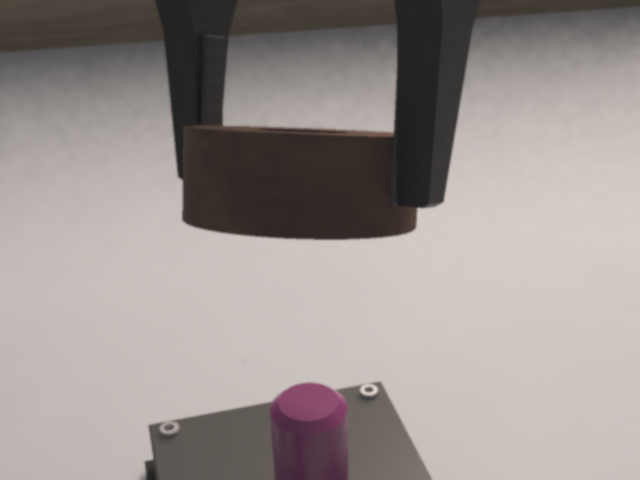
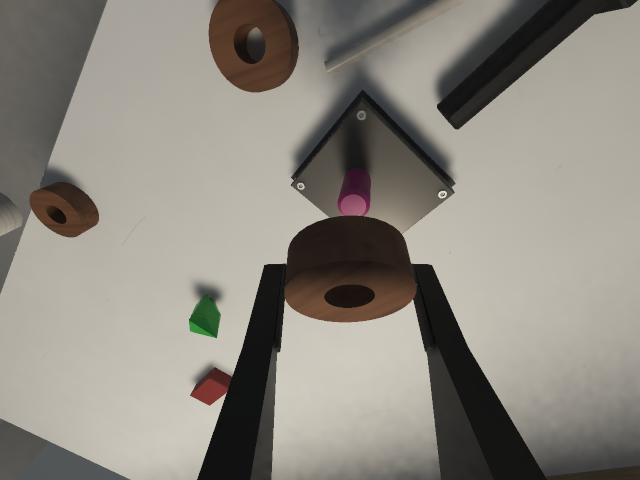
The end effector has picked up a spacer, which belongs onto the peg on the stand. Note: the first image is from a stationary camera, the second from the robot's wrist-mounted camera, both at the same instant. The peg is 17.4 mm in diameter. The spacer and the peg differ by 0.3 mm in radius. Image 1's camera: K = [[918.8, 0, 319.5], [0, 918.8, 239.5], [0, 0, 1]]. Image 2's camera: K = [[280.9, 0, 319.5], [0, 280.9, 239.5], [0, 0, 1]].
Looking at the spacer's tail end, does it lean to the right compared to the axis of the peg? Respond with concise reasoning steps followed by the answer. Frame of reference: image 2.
Leading end at (346, 255)
10 mm back along its center line: (348, 277)
If it were straight, that would be at (344, 270)
The difference has a component of 4.8 px to the right
At about 2.72 px/mm, that's 4.8 / 2.72 = 1.8 mm
Its tail end leans asin(1.8 / 10) = 10° that way, so its leading end points to the left
Answer: Yes

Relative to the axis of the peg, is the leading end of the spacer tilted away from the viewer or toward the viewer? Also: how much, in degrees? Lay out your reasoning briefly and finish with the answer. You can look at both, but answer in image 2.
Leading end at (346, 255)
10 mm back along its center line: (348, 277)
If it were straight, that would be at (344, 270)
The difference has a component of 6.6 px away from the viewer
At about 2.1 px/mm, that's 6.6 / 2.1 = 3.1 mm
Its tail end leans asin(3.1 / 10) = 18° that way, so its leading end points toward the viewer
Answer: Toward, 18°
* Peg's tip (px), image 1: (308, 401)
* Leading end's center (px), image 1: (299, 222)
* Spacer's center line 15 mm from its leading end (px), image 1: (302, 147)
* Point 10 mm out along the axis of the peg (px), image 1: (306, 364)
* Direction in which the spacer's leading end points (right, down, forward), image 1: [-0.04, 0.99, 0.14]
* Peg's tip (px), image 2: (353, 206)
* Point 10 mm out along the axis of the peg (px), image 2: (352, 214)
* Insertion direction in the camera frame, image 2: [0.16, -0.53, 0.83]
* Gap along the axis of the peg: 44.9 mm
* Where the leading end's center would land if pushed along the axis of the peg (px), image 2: (353, 206)
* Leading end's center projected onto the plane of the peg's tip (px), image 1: (307, 401)

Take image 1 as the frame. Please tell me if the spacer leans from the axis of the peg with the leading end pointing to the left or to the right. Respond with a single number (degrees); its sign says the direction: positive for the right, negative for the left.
-4

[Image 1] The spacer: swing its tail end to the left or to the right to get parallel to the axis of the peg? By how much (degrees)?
Left, 4°
